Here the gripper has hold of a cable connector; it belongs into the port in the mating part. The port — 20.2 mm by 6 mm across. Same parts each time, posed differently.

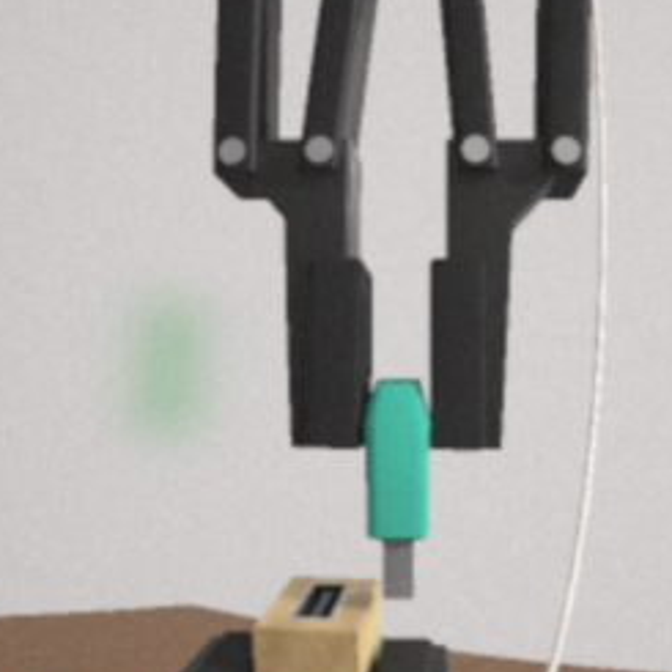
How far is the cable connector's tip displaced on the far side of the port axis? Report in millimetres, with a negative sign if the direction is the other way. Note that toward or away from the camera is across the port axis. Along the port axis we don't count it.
1.4

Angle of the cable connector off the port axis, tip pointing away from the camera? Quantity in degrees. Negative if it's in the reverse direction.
0

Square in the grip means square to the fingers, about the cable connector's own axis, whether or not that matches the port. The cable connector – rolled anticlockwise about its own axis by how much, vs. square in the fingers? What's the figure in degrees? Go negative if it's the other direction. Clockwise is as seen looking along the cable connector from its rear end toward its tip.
2

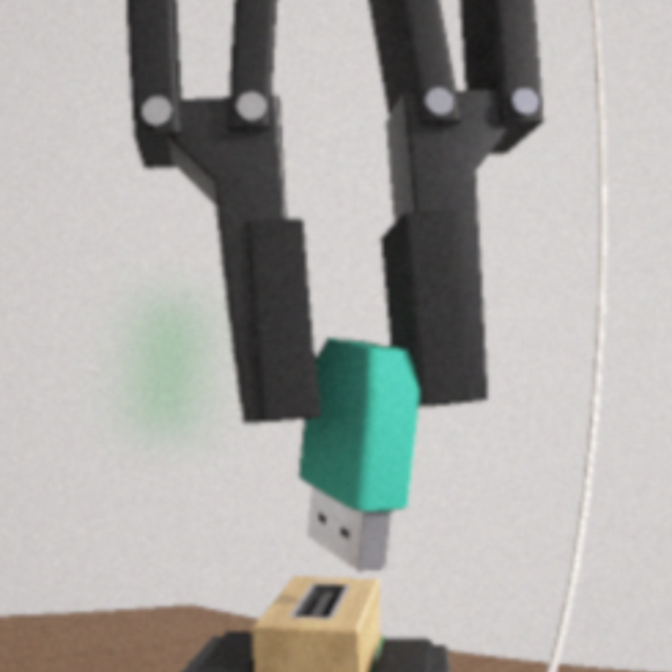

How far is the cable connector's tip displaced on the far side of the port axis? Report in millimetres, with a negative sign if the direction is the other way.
-2.0

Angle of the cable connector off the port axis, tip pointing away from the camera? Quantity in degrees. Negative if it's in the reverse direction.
4

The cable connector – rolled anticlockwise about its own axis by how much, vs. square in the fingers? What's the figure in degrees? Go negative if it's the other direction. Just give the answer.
19

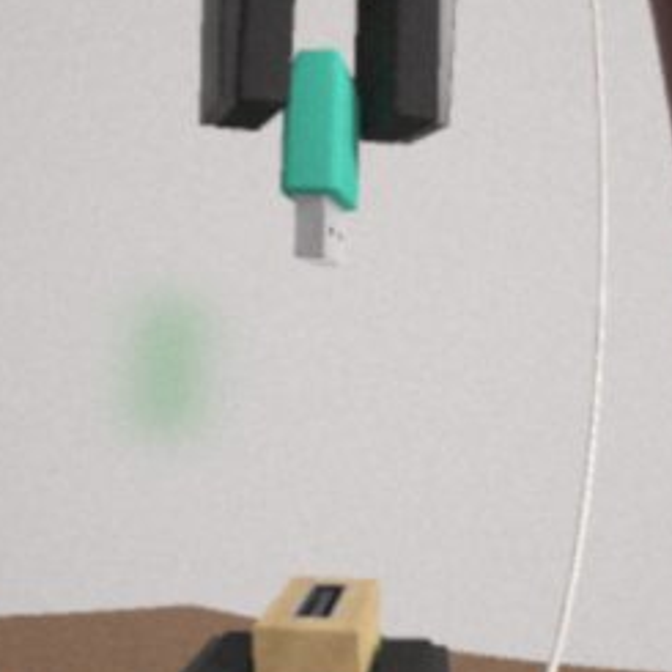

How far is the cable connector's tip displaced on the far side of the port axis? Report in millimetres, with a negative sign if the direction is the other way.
2.6

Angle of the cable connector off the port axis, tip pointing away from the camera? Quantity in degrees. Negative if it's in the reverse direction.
0

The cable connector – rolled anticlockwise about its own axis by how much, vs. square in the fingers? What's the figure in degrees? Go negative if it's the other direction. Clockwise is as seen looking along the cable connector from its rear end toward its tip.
-29

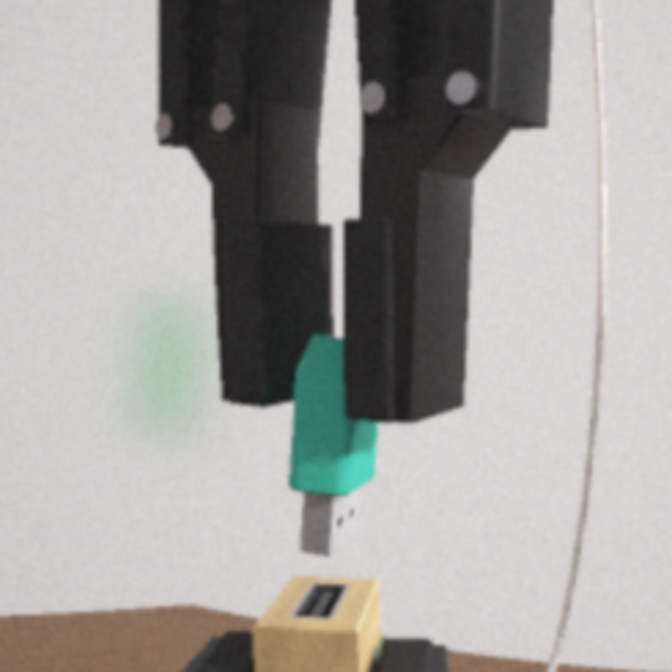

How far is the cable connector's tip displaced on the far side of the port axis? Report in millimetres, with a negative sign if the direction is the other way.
1.9

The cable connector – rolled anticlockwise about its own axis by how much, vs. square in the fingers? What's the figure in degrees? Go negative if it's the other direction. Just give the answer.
22

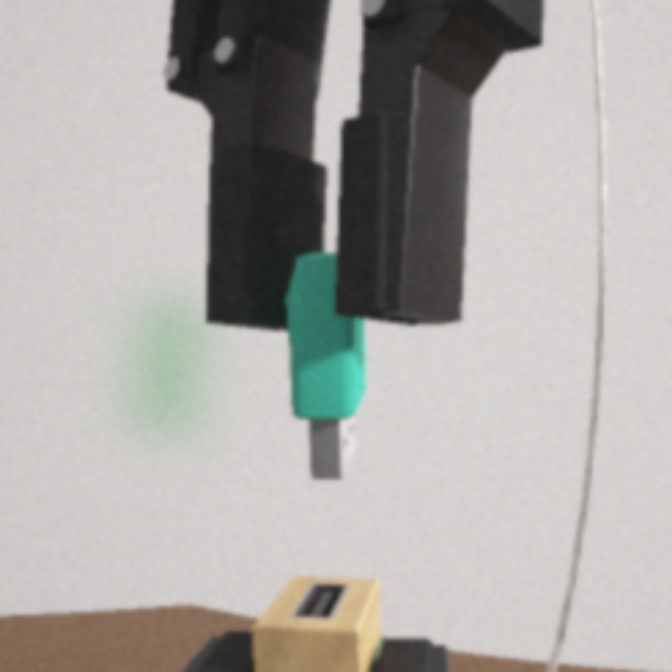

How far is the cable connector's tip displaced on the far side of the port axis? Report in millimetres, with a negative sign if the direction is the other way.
2.2

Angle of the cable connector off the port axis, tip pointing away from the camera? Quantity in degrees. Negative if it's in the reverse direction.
8

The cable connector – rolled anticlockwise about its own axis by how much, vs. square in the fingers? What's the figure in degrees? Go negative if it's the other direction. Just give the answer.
31

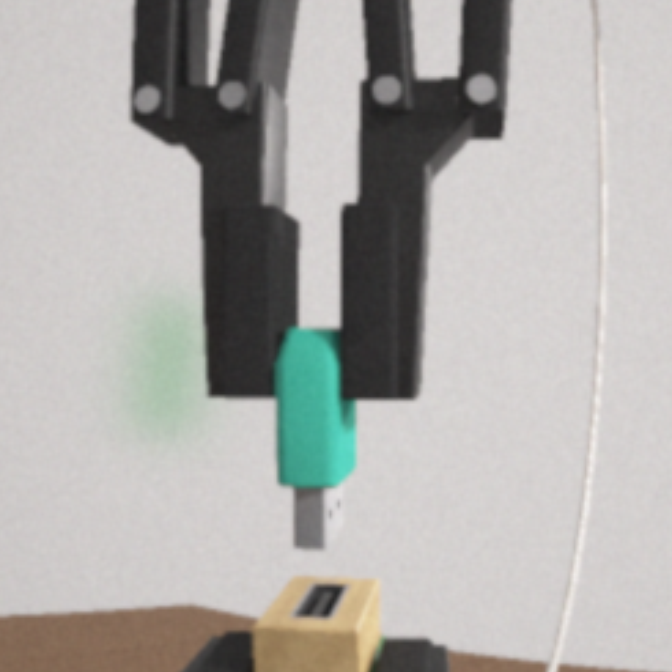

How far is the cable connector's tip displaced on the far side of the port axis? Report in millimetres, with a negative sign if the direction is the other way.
0.2

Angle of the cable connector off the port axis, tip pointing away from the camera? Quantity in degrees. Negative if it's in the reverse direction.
0

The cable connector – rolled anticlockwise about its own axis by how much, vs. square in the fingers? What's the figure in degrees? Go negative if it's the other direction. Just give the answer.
0

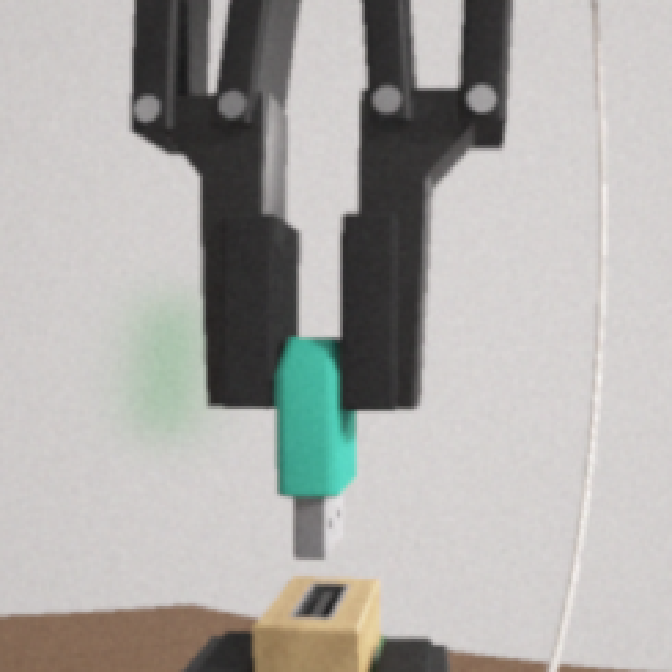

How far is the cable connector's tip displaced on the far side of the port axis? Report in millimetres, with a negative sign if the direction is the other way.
0.0

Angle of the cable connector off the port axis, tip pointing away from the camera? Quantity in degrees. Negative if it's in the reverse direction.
0

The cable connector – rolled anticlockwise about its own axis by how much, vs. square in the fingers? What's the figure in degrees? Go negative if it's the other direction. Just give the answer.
0

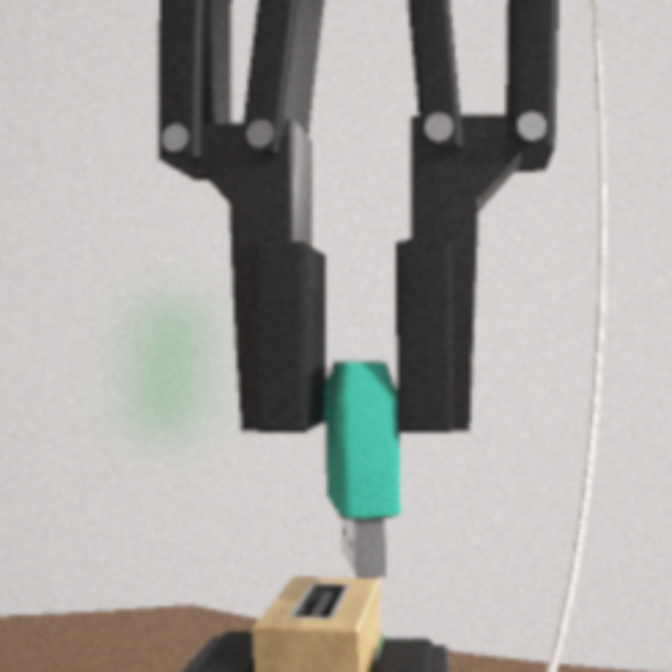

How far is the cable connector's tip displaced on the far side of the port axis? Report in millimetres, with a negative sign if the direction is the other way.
2.2

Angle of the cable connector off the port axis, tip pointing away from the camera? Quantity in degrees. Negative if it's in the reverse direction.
0

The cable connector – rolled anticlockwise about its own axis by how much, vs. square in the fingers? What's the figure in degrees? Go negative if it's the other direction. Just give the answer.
16
